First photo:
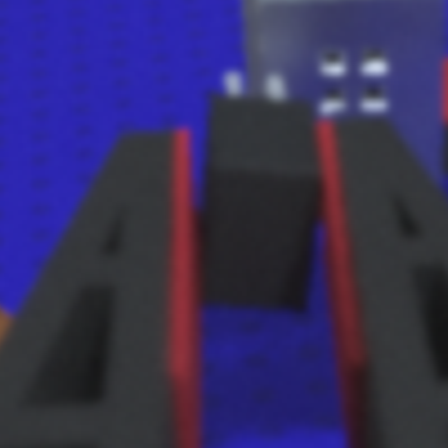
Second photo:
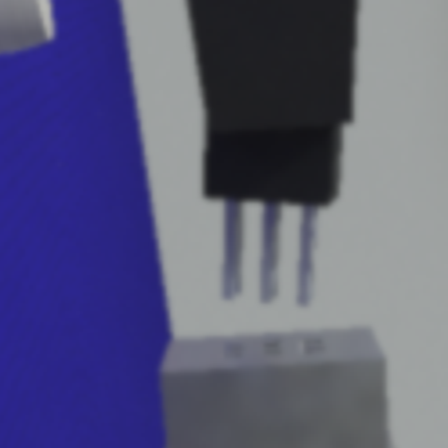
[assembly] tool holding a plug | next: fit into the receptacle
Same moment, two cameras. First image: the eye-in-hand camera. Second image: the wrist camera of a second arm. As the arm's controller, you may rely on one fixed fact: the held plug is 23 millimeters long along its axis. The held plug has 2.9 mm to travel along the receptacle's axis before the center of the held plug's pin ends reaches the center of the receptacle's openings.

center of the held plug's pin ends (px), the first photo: (248, 120)
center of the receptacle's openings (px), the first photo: (353, 97)
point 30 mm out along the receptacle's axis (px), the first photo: (389, 296)
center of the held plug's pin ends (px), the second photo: (268, 299)
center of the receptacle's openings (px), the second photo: (272, 348)
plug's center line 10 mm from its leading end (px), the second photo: (273, 188)
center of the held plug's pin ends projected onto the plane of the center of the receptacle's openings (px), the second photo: (270, 330)
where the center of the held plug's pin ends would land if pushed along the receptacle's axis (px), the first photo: (247, 104)
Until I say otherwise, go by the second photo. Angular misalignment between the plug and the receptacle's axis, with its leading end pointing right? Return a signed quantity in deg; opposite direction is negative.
-6.1
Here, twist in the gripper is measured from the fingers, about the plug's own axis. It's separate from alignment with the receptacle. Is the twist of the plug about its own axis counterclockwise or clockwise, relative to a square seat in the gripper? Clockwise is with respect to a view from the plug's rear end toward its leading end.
clockwise
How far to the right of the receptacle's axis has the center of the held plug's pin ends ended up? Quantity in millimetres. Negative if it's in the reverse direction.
0.0
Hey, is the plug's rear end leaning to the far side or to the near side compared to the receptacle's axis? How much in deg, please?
near side, 1.1°
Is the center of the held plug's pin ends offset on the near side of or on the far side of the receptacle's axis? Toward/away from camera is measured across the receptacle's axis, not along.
far side
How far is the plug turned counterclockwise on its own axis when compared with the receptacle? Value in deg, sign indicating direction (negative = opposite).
-9.2
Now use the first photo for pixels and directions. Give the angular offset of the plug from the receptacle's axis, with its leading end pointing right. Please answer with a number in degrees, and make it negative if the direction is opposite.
-1.5
